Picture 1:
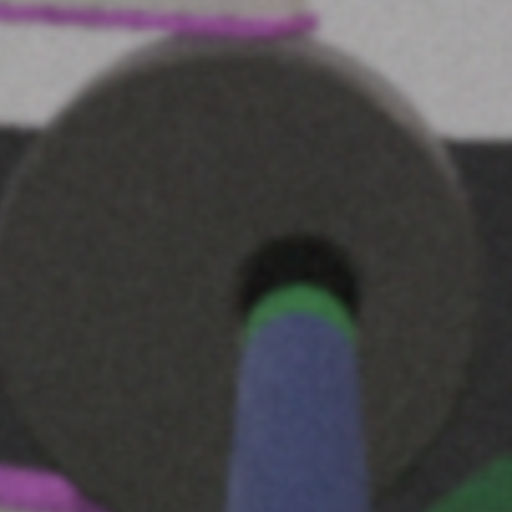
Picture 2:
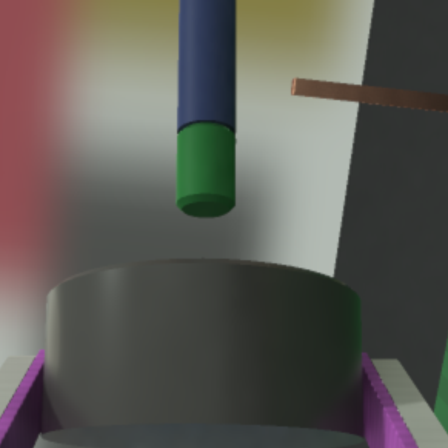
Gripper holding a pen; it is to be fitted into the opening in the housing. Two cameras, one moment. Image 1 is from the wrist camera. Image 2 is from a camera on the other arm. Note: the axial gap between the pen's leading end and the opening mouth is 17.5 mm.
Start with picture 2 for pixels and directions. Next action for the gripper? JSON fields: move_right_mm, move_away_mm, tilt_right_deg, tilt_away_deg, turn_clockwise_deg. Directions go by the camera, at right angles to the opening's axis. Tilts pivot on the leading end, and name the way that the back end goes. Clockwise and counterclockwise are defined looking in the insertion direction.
{"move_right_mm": 0.0, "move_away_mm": 0.0, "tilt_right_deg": 0, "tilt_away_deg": 0, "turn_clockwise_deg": 0}
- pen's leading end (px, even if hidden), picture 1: [299, 341]
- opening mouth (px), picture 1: [300, 306]
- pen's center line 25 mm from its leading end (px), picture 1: [299, 398]
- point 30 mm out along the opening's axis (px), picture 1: [299, 368]
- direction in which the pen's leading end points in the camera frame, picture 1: [0.01, -0.31, 0.95]
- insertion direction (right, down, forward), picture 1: [0.01, -0.31, 0.95]
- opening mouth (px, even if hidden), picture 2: [204, 311]
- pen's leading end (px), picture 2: [205, 209]
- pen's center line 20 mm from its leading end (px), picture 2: [206, 99]
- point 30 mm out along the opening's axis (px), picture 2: [206, 139]
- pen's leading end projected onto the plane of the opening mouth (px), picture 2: [204, 311]
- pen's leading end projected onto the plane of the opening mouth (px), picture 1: [300, 306]
